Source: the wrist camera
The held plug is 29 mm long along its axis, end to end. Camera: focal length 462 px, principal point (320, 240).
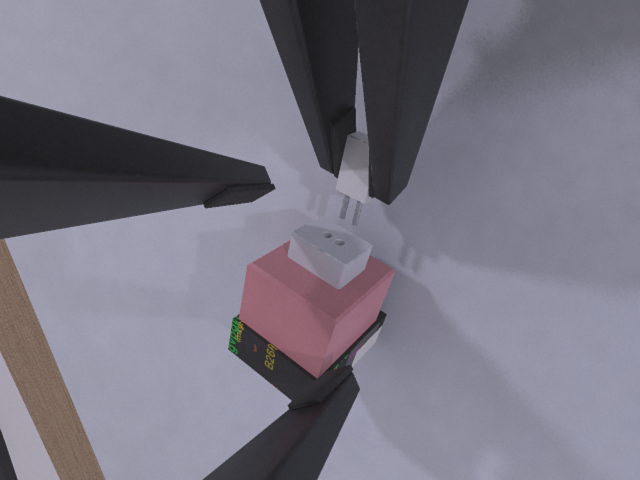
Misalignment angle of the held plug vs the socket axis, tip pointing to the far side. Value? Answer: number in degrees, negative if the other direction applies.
-2
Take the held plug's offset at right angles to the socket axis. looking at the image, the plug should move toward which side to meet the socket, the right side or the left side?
the left side
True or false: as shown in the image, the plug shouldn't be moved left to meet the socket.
False
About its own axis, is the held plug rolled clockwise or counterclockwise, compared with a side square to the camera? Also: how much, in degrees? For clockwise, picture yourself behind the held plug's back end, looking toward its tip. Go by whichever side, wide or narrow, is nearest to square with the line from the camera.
clockwise, 28°
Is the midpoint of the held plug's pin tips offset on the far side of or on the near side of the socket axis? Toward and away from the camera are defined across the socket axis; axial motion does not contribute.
far side
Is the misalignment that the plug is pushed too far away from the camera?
Yes
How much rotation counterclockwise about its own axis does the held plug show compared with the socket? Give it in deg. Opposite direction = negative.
-2
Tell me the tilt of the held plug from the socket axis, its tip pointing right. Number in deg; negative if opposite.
2
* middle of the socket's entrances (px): (333, 238)
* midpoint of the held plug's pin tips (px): (348, 220)
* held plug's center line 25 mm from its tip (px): (365, 151)
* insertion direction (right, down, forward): [-0.21, 0.79, 0.57]
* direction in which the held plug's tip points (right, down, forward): [-0.18, 0.82, 0.54]
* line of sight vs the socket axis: 56°
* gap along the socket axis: 4.1 mm
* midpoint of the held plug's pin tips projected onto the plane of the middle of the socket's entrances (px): (345, 230)
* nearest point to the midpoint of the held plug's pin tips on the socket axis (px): (336, 228)
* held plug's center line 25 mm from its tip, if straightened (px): (368, 152)
